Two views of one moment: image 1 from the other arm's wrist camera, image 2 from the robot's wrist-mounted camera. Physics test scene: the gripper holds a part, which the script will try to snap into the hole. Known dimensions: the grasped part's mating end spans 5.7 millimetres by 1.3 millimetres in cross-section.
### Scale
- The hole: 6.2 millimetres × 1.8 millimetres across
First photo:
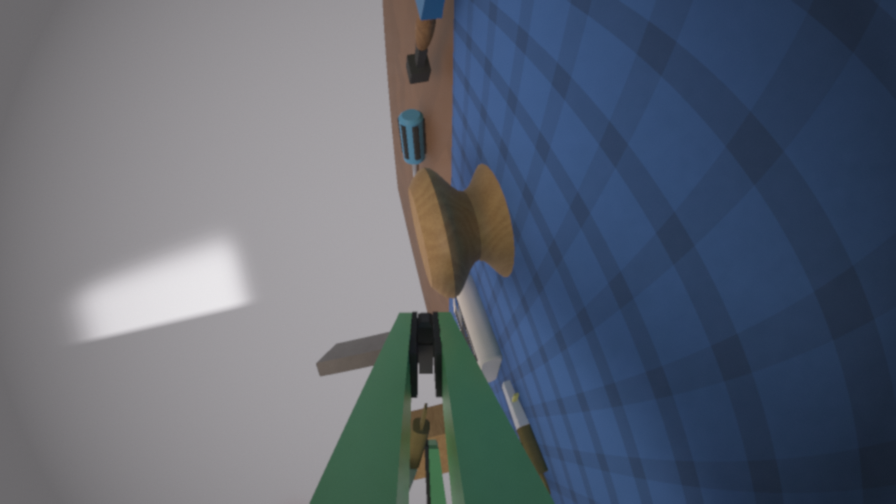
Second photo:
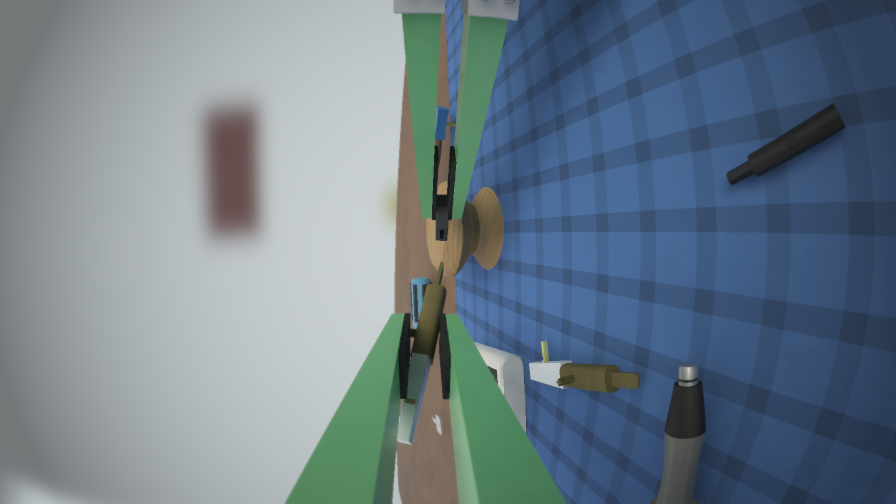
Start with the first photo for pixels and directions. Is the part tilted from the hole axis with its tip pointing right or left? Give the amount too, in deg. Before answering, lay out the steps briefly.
Tip at (426, 406)
50 mm back along its center line: (410, 467)
If it were straight, that would be at (428, 468)
The difference has a component of 18.0 px left
At about 1.9 px/mm, that's 18.0 / 1.9 = 9.5 mm
Its tail end leans asin(9.5 / 50) = 11° that way, so its tip points right
So: right, 11°

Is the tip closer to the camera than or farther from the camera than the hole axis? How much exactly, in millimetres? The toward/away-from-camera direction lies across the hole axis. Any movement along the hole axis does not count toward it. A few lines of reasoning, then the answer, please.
The first photo: tip at (426, 406), hole at (426, 367)
The second photo: tip at (442, 264), hole at (441, 234)
Let g be the gap along the axis, d the offset away from the first photo's camera, and s the offset to the right in the first photo
s ≈ -0.3 mm
In the first photo it looks 17.6 mm out along the axis: 0.78 g - 0.63 d = 17.6
In the second photo it looks 12.9 mm out along the axis: 0.75 g + 0.66 d + 0.04 s = 12.9
Solving: g = 20.0 mm, d = -3.2 mm
So: closer, 3.2 mm

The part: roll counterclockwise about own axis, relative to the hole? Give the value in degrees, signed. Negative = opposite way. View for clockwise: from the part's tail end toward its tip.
4
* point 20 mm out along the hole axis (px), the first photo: (426, 401)
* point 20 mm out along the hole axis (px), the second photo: (442, 269)
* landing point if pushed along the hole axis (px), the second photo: (441, 229)
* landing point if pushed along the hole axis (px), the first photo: (425, 372)

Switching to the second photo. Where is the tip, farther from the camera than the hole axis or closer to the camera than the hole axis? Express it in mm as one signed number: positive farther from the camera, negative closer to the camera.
-3.3
